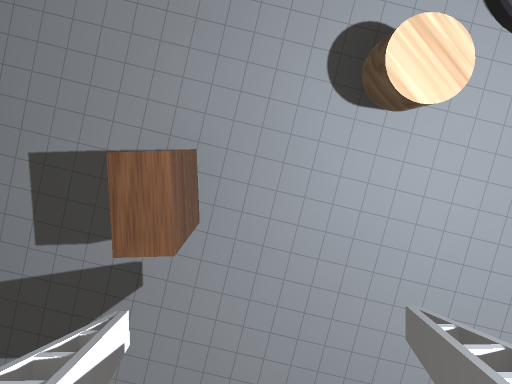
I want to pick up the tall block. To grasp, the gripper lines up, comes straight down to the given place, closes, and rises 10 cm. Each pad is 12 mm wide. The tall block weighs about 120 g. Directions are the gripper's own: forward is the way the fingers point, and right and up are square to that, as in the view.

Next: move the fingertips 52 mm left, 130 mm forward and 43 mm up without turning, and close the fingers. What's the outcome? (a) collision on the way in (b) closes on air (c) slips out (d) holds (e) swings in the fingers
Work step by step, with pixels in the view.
Open fingertips: (98, 176) and (251, 173)
Their height above the table: 74 mm
Way in: clear.
The fingers overlap it by 36 mm from their tips.
Width at the pads: 35 mm
Once gripped, the pads press on it head-on.
Weight: about 120 g
Center of mass: (161, 194), 14 mm horizontally from the middle of where it's gripped
The pads can hold that.
Answer: d
